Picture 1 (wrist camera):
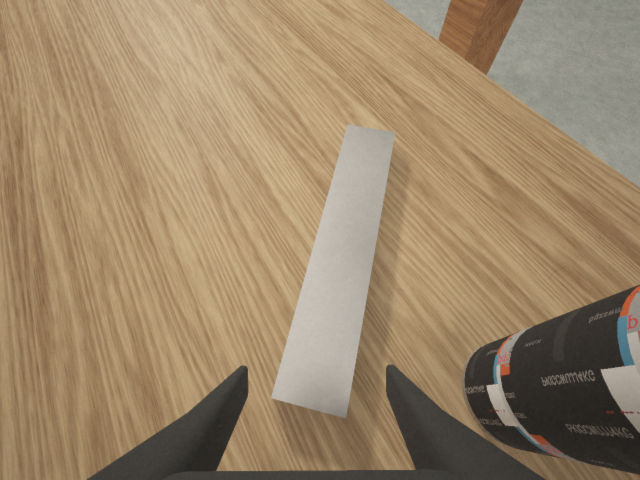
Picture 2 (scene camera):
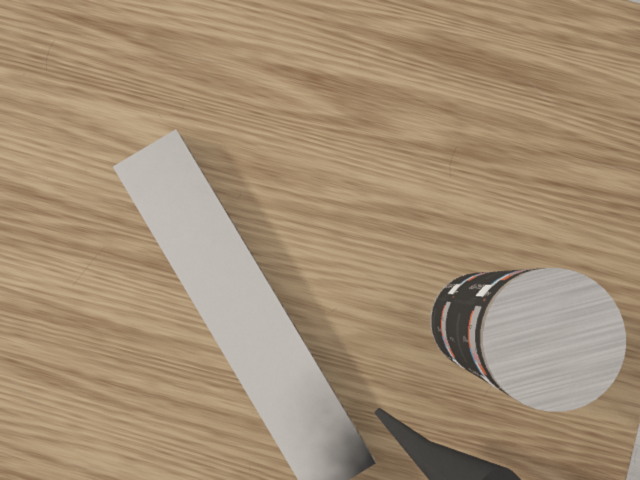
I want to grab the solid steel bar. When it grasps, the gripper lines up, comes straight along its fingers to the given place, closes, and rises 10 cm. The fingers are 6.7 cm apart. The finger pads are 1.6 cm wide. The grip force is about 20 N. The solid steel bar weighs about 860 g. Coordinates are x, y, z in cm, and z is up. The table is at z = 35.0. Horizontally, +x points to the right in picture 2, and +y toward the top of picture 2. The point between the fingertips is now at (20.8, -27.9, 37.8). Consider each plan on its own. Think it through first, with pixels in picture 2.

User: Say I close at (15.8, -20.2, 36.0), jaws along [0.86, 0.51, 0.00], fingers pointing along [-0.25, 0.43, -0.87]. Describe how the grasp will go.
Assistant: Open fingertips: (187, 343) and (295, 280)
Their height above the table: 1.0 cm
Way in: clear.
The fingers overlap it by 0.9 cm from their tips.
Width at the pads: 3.9 cm
Once gripped, the pads press on it head-on.
Weight: about 860 g
Center of mass: (244, 312)
The pads can hold that.
Answer: It's held firmly, and lifts cleanly.

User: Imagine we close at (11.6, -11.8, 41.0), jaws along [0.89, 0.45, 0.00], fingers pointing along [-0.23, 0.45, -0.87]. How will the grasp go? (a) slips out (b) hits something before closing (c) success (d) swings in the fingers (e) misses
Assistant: Open fingertips: (79, 170) and (205, 107)
Their height above the table: 6.0 cm
Way in: clear.
Between the pads: nothing. They close 8.5 cm to the side of it.
Answer: e

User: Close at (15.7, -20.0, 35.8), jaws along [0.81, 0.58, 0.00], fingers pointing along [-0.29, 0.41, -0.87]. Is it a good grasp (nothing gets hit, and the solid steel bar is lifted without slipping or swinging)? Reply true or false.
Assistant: Open fingertips: (188, 344) and (290, 272)
Their height above the table: 0.8 cm
Way in: clear.
The fingers overlap it by 1.0 cm from their tips.
Width at the pads: 4.0 cm
Once gripped, the pads press on it about 5° from head-on.
Weight: about 860 g
Center of mass: (244, 312)
The pads can hold that.
Answer: true

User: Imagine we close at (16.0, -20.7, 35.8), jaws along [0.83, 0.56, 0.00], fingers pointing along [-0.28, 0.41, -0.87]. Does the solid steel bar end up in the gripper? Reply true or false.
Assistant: Open fingertips: (193, 355) and (296, 286)
Their height above the table: 0.8 cm
Way in: clear.
The fingers overlap it by 1.1 cm from their tips.
Width at the pads: 4.0 cm
Once gripped, the pads press on it head-on.
Weight: about 860 g
Center of mass: (244, 312)
The pads can hold that.
Answer: true

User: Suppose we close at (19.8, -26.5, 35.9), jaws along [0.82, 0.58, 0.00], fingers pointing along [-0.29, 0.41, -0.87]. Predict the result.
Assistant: Open fingertips: (263, 468) and (366, 394)
Their height above the table: 0.9 cm
Way in: clear.
The fingers overlap it by 1.0 cm from their tips.
Width at the pads: 4.0 cm
Once gripped, the pads press on it head-on.
Weight: about 860 g
Center of mass: (244, 312)
That's more twist than the pads can resist.
Answer: It swings in the fingers, since they grip too far from its center of mass.
